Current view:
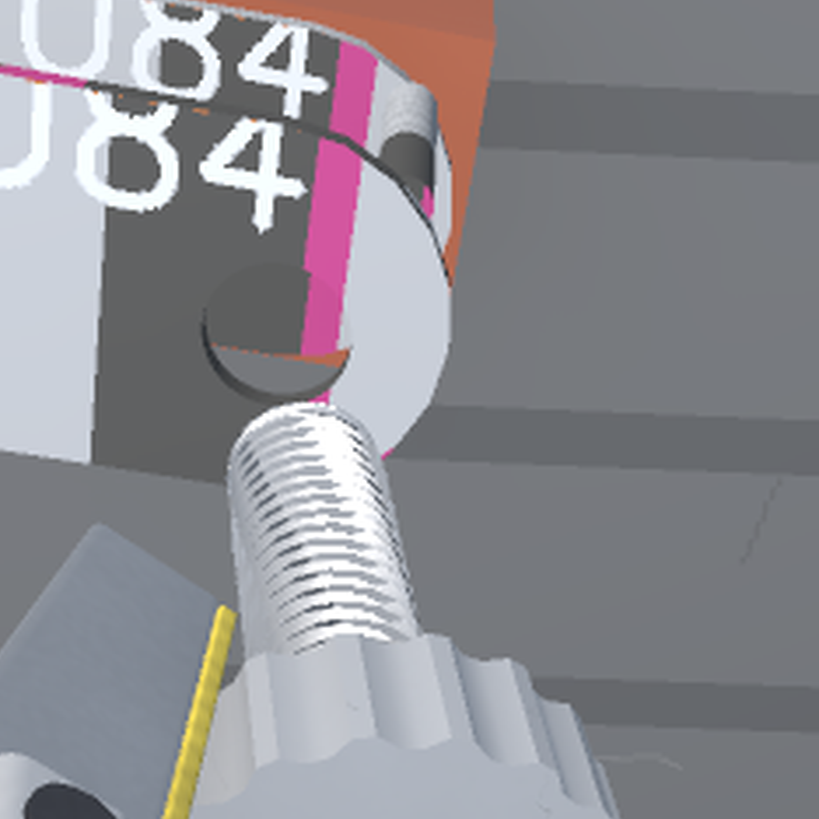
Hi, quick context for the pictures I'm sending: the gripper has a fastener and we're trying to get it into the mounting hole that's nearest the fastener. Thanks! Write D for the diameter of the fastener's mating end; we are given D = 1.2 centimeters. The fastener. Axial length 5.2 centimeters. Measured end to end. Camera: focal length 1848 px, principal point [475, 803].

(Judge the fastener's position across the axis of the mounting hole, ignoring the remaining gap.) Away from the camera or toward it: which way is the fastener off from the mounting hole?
away
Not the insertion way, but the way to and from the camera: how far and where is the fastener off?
1.8 mm too far from the camera
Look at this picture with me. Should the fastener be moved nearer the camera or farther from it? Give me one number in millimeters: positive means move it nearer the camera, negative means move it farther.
+1.8 mm
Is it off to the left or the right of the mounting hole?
right
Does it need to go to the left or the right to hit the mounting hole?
left
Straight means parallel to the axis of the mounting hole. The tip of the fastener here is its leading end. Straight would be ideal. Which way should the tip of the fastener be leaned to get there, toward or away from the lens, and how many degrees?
Away from the lens, 2°
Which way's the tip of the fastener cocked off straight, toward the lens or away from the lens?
Toward
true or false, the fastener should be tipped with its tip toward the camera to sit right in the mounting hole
false
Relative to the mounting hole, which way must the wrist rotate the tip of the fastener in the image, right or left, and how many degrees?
Right, 9 degrees
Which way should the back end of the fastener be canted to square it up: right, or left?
It should be canted left.
